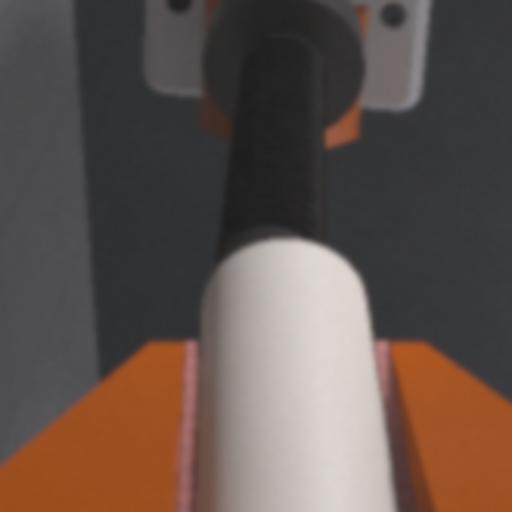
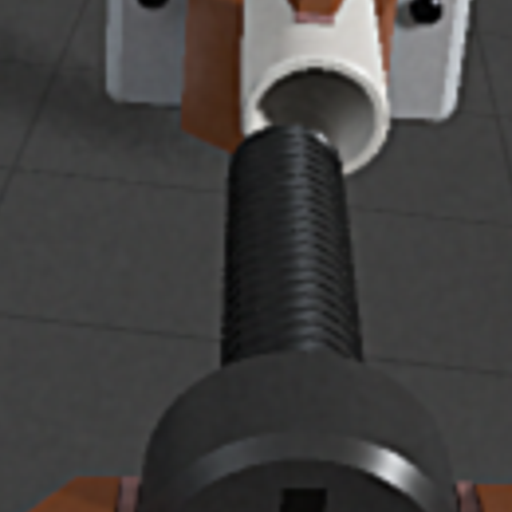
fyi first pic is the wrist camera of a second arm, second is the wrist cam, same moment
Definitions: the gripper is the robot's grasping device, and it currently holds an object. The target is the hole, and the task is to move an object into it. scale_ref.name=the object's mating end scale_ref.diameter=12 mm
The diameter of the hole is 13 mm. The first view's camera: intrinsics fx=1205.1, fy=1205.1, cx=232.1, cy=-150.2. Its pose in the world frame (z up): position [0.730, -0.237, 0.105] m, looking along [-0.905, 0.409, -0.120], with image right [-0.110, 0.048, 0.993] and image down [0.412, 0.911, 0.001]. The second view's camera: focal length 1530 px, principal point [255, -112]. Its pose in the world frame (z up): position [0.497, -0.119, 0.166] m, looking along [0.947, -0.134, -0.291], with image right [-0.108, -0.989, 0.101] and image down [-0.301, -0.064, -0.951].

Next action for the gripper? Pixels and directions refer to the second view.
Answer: Tilt the object's rear end 4 degrees away from the camera, pivoting on its leading end. Move the object 3.3 mm right and 0.7 mm towards the camera. Then push it straight in.
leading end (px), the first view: [269, 278]
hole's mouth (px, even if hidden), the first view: [283, 306]
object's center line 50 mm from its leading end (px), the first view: [284, 51]
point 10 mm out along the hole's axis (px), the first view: [279, 241]
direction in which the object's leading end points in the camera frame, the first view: [-0.07, 0.31, -0.95]
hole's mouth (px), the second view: [315, 120]
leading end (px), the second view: [285, 171]
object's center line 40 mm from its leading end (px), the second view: [294, 436]
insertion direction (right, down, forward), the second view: [0.00, -0.40, 0.92]
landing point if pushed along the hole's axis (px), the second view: [284, 127]
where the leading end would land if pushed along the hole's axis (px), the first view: [272, 333]
